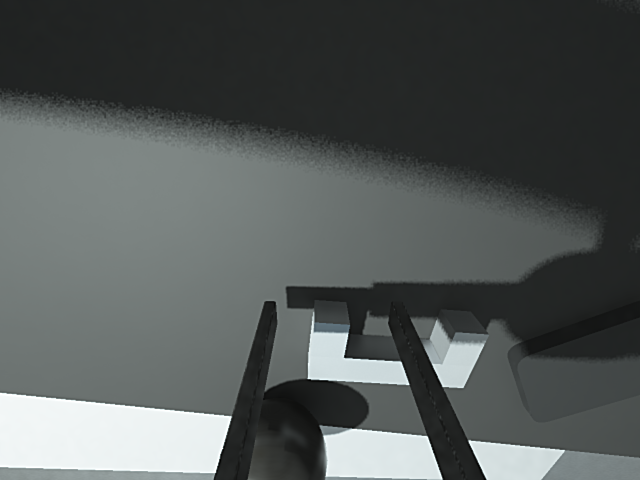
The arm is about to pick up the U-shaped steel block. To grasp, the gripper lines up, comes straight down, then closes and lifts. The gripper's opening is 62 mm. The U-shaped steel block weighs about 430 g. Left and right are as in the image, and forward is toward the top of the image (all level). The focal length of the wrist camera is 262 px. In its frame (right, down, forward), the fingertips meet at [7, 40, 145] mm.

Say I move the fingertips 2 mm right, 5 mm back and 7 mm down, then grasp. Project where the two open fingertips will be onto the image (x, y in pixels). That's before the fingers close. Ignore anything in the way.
[282, 309] and [387, 309]

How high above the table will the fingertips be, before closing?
5 mm

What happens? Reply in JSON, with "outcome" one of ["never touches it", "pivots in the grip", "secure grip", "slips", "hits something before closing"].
{"outcome": "secure grip"}

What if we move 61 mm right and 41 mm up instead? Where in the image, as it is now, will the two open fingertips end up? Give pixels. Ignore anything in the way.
[412, 375] and [560, 375]

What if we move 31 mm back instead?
[280, 352] and [383, 352]

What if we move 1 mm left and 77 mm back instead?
[284, 401] and [375, 401]
